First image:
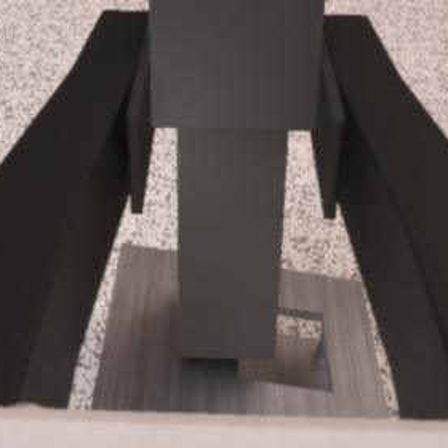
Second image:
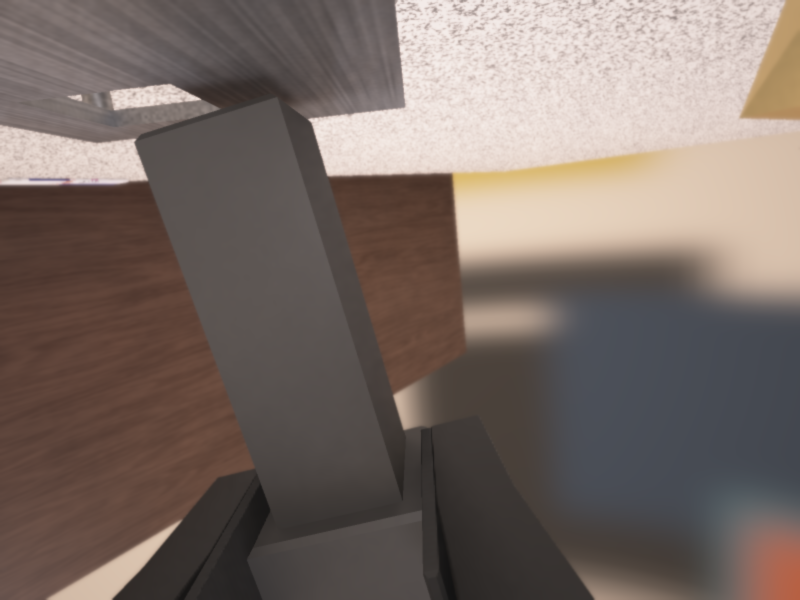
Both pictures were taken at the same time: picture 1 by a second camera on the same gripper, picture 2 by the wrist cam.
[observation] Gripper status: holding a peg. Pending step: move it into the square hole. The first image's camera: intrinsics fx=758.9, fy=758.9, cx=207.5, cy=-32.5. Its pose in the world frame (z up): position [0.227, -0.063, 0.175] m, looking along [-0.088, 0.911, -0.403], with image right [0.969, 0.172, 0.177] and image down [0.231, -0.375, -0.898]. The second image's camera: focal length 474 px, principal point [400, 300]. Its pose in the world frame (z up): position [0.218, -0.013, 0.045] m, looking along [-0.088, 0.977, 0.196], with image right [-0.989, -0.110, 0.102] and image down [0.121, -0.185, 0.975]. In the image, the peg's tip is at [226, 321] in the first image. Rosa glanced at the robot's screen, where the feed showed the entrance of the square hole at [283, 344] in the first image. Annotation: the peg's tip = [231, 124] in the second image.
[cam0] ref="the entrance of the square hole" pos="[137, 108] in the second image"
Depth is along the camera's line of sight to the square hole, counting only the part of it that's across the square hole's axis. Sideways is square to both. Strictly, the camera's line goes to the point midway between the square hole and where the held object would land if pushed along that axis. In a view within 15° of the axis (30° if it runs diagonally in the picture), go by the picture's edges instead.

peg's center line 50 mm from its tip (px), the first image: [231, 146]
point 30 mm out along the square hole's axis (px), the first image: [312, 249]
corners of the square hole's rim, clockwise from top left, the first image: [238, 300], [323, 313], [333, 392], [238, 378]
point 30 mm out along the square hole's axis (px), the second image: [175, 294]
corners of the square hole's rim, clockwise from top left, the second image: [16, 102], [169, 83], [230, 113], [114, 127]
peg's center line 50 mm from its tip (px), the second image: [326, 409]
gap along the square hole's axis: 3.9 mm
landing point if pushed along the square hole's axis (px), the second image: [227, 98]
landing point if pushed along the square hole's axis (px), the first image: [223, 333]
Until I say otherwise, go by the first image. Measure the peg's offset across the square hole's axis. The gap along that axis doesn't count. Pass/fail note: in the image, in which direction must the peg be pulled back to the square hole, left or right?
Right
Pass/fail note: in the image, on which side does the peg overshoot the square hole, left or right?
Left
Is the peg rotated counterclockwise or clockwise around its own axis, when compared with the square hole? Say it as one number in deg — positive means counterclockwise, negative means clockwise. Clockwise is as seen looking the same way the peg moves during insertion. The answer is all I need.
0
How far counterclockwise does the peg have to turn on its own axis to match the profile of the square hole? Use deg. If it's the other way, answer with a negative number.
0
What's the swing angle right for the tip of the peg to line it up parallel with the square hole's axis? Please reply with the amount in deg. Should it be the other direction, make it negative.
-9
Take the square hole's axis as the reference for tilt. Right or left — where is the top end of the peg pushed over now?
It is pushed over to the left.
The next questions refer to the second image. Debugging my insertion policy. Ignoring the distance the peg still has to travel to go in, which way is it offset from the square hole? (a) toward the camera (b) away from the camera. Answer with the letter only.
a
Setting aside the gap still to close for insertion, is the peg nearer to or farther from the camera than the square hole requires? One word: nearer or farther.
nearer
